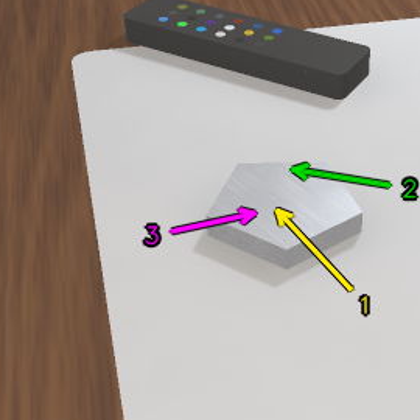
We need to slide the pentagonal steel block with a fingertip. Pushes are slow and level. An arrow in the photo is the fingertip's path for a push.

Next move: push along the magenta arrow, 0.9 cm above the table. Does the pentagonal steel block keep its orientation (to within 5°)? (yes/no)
yes
